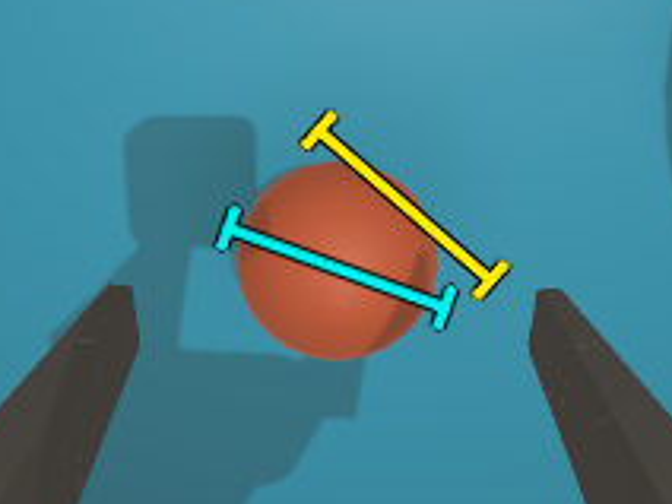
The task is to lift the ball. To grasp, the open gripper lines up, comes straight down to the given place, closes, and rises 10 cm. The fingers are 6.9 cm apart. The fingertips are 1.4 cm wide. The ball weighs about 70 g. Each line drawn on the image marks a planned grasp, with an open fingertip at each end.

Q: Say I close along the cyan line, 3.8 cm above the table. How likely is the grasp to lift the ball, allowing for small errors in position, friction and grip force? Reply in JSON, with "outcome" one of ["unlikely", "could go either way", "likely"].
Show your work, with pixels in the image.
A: Open fingertips: (228, 228) and (444, 307)
Way in: clear.
The fingers overlap it by 2.3 cm from their tips.
Width at the pads: 5.7 cm
Once gripped, the pads press on it about 10° from head-on.
Weight: about 70 g
Center of mass: (337, 260), 0.1 cm horizontally from the middle of where it's gripped
The pads can hold that.
Answer: {"outcome": "likely"}
